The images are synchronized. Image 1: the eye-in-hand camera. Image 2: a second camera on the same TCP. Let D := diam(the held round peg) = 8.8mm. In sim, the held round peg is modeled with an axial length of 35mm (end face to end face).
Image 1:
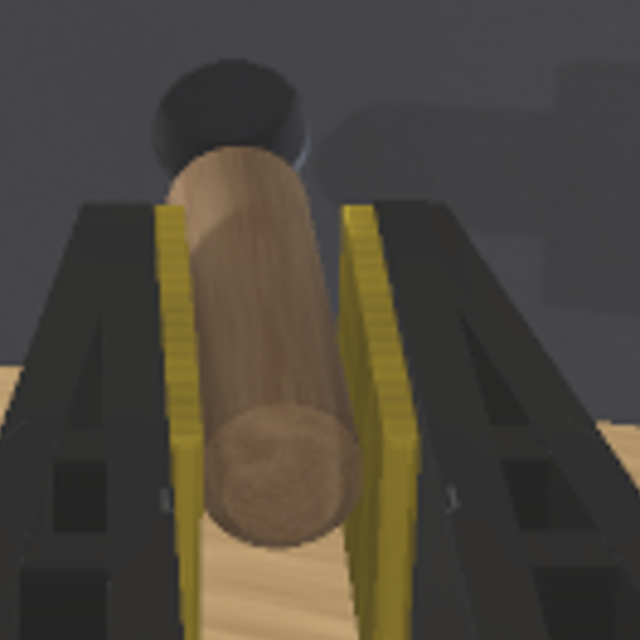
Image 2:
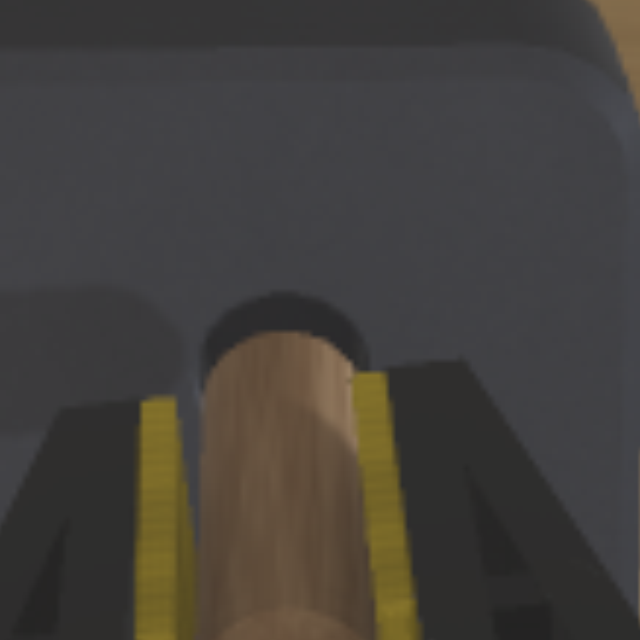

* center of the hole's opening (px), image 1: (231, 132)
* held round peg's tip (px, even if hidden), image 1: (235, 202)
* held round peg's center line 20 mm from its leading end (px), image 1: (260, 355)
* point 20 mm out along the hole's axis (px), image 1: (248, 277)
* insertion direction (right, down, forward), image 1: [-0.01, -0.47, 0.88]
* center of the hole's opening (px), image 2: (281, 374)
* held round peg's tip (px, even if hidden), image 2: (283, 396)
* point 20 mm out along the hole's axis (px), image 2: (291, 526)
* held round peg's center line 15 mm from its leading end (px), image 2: (284, 516)
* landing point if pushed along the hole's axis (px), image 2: (279, 347)
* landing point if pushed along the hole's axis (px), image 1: (230, 155)

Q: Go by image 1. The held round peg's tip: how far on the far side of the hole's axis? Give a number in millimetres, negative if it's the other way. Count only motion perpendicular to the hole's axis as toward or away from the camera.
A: 2

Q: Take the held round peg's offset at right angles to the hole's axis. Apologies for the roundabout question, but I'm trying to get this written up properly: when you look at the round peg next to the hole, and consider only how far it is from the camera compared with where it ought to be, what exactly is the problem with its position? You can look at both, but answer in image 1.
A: It's too far from the camera

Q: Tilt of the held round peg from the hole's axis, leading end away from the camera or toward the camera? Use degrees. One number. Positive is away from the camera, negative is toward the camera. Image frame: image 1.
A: 0.5

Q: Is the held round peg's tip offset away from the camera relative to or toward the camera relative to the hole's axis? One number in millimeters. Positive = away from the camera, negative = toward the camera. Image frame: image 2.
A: -2

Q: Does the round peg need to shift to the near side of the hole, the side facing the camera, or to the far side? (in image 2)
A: far
